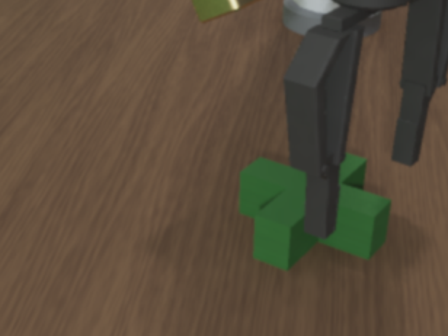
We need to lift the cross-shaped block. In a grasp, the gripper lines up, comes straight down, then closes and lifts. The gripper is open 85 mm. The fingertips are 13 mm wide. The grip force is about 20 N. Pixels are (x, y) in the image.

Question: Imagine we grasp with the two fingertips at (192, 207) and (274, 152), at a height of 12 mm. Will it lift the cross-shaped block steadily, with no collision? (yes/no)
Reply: no
